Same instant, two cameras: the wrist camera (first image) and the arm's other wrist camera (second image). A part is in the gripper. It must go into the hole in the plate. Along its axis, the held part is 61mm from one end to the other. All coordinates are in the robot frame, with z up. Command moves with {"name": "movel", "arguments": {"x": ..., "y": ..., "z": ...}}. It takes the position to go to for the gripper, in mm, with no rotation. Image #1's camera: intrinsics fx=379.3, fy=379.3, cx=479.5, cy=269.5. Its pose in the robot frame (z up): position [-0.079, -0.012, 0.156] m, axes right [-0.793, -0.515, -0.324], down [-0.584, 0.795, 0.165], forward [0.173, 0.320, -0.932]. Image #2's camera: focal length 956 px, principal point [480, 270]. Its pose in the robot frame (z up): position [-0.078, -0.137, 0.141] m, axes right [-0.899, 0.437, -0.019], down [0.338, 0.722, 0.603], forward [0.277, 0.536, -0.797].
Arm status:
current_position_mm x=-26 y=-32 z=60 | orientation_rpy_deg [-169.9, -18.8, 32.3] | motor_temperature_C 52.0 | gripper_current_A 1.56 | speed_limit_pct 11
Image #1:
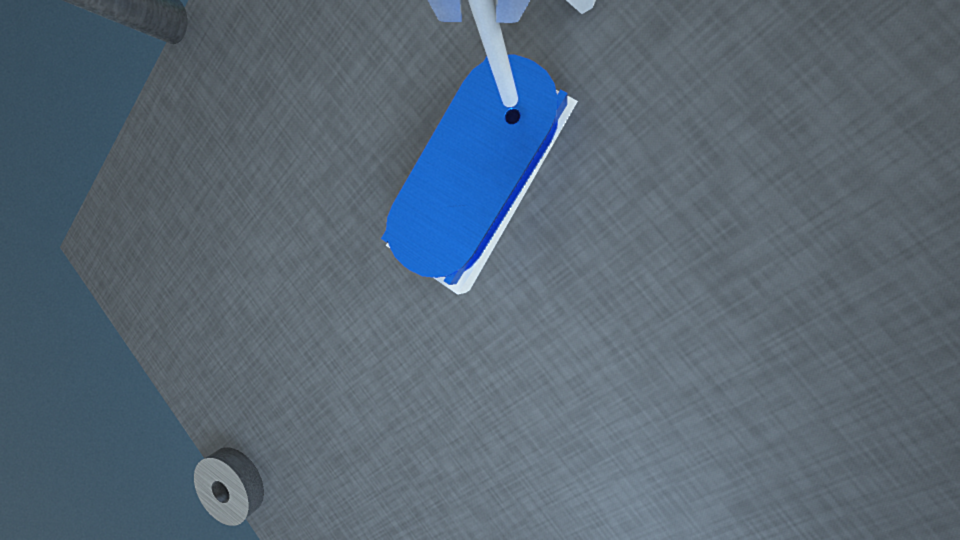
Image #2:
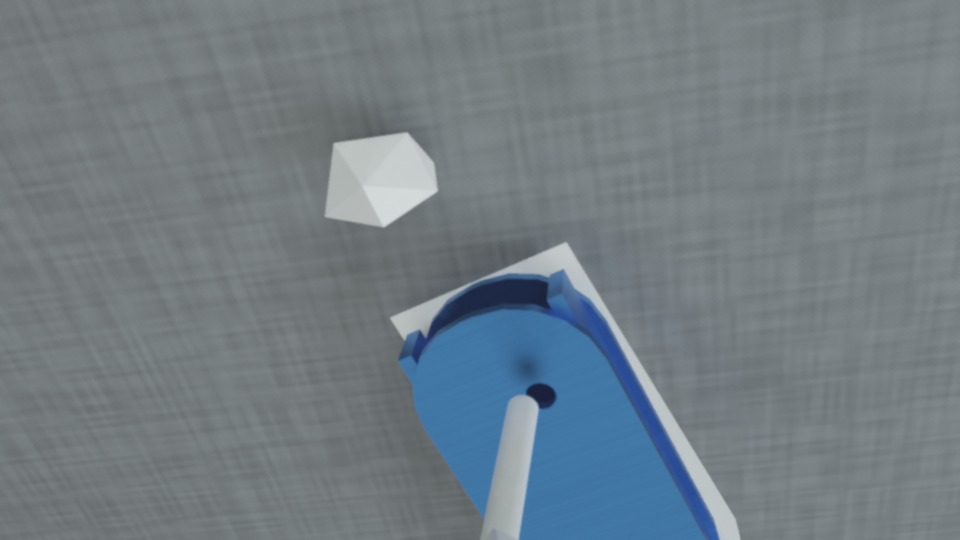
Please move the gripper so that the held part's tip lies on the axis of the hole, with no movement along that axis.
{"name": "movel", "arguments": {"x": -28, "y": -29, "z": 61}}

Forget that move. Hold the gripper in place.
{"name": "movel", "arguments": {"x": -26, "y": -32, "z": 60}}
